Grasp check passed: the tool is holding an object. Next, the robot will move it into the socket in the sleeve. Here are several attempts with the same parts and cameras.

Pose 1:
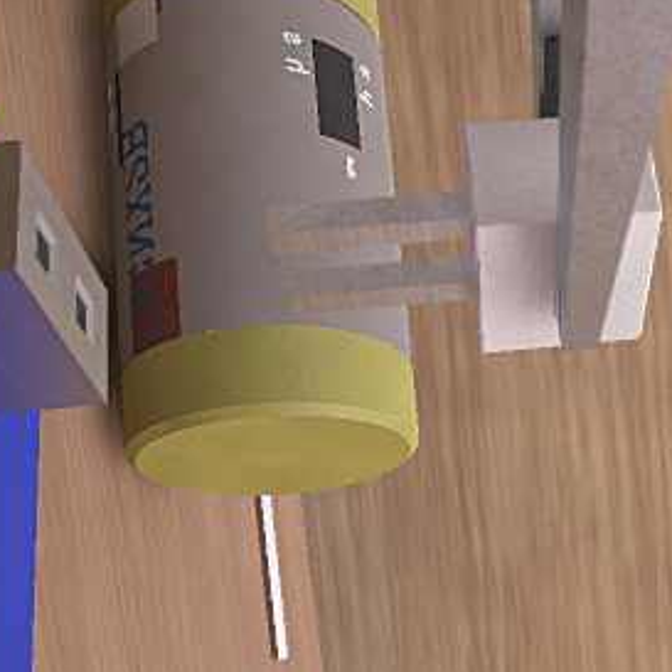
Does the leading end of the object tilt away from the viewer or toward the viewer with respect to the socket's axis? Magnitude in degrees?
0°
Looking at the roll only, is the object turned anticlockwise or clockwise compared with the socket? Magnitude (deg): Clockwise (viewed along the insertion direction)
0°
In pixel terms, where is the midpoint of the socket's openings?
[67, 282]
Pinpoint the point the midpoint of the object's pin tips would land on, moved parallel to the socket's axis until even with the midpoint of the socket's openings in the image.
[67, 282]

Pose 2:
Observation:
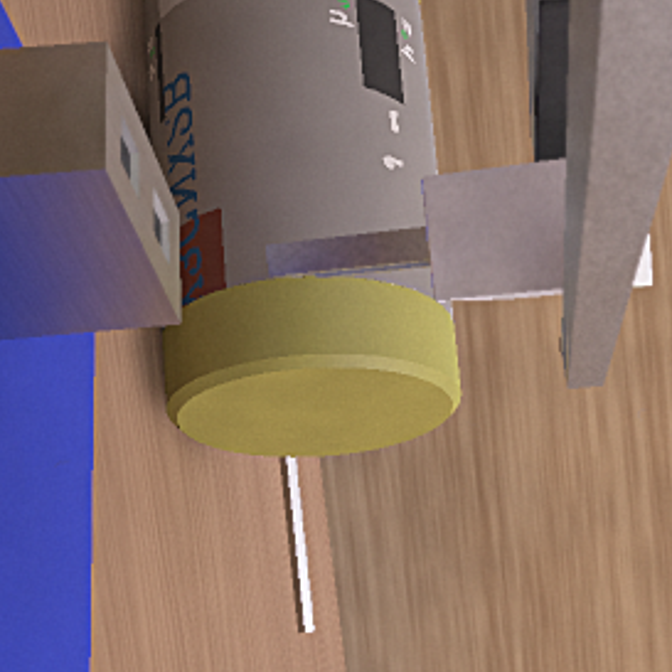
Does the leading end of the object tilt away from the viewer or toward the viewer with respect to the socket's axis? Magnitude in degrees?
away, 20°
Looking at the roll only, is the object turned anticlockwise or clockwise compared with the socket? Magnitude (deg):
anticlockwise, 32°
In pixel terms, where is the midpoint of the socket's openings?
[146, 193]
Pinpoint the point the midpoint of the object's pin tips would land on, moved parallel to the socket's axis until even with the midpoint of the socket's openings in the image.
[183, 272]

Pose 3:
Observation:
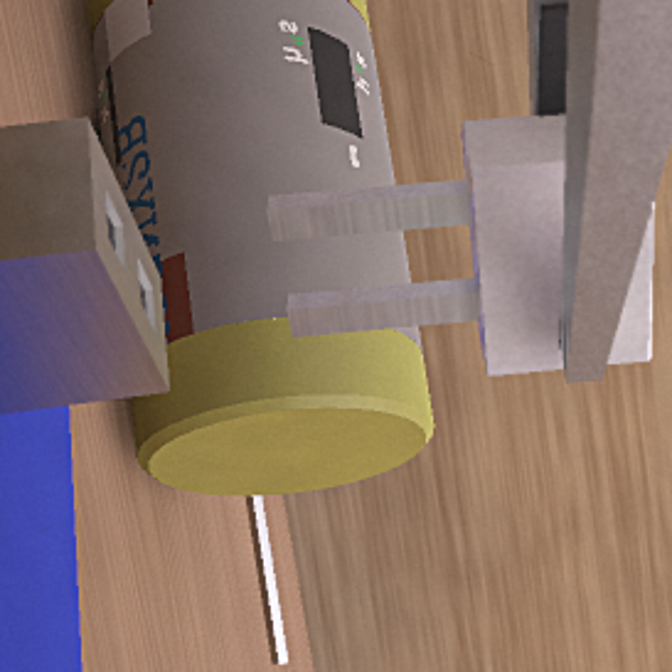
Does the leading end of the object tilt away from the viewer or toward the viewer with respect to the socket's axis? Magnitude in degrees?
away, 3°
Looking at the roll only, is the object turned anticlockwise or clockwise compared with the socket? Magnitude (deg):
clockwise, 28°
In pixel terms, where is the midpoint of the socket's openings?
[132, 265]
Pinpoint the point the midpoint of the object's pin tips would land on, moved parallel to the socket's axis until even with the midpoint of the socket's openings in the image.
[142, 286]

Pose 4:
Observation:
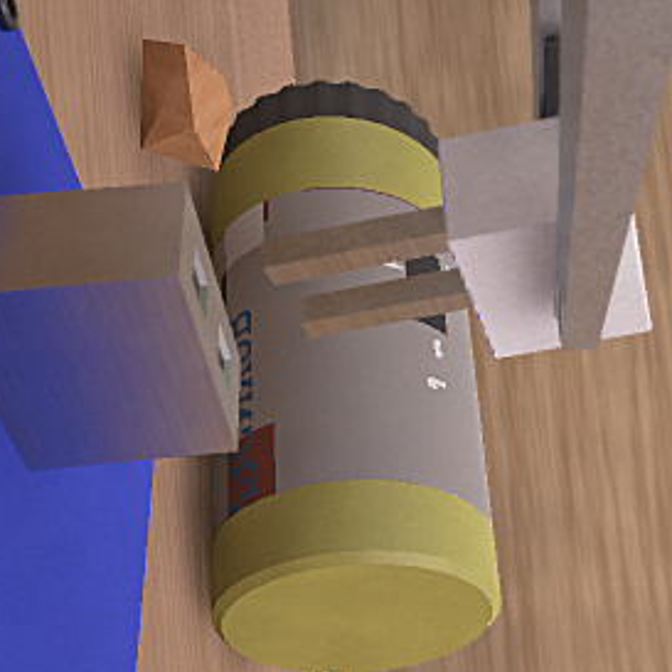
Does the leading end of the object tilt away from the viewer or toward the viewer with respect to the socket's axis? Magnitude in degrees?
away, 9°
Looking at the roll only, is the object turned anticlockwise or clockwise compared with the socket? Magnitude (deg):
anticlockwise, 15°
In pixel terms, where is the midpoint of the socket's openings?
[213, 322]
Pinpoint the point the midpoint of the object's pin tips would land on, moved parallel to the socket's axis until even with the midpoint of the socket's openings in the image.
[210, 298]

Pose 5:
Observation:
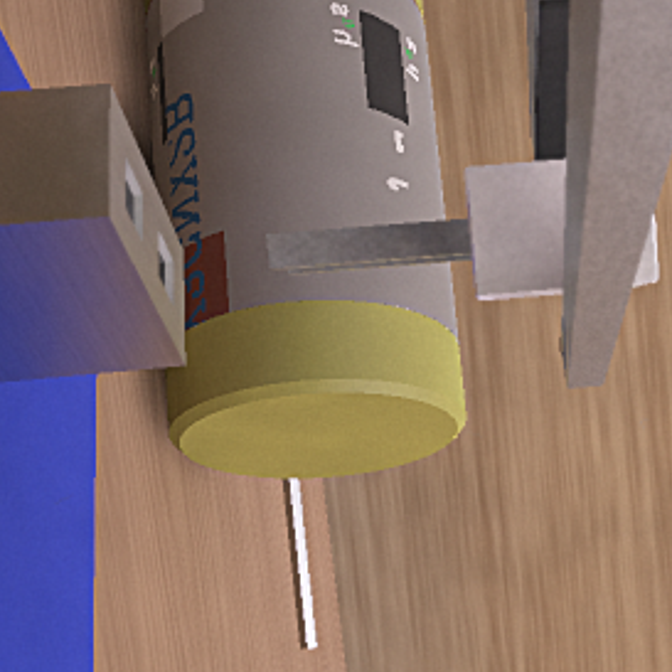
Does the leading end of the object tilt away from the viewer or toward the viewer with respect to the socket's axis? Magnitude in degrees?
away, 2°
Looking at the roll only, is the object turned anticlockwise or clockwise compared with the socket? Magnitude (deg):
anticlockwise, 32°
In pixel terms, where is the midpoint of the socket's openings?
[150, 235]
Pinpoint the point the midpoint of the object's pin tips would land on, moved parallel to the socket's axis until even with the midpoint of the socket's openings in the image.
[168, 265]

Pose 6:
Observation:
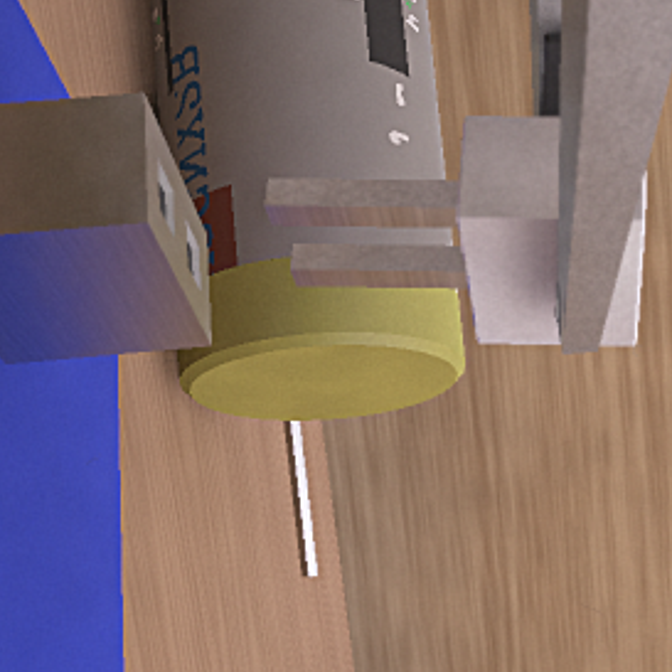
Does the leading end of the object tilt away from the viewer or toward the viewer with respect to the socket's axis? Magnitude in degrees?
away, 8°
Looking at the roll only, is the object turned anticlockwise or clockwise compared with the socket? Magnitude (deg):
clockwise, 4°
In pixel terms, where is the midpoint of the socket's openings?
[180, 229]
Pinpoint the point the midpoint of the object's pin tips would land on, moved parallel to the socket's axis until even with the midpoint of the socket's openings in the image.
[180, 243]

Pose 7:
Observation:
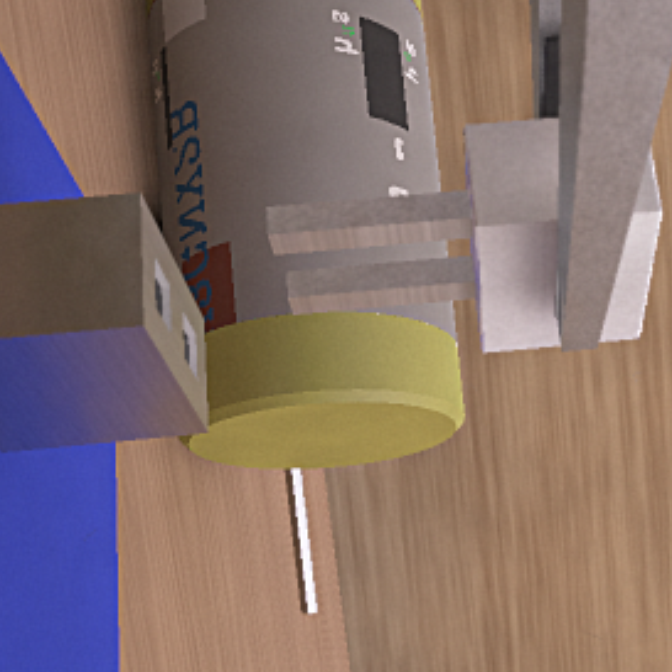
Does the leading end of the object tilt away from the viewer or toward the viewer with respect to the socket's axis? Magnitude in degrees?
0°
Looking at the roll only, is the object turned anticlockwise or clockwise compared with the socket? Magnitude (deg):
clockwise, 4°
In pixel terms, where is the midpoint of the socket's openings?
[177, 322]
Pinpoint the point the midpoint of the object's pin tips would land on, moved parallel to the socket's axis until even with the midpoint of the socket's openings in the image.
[164, 273]
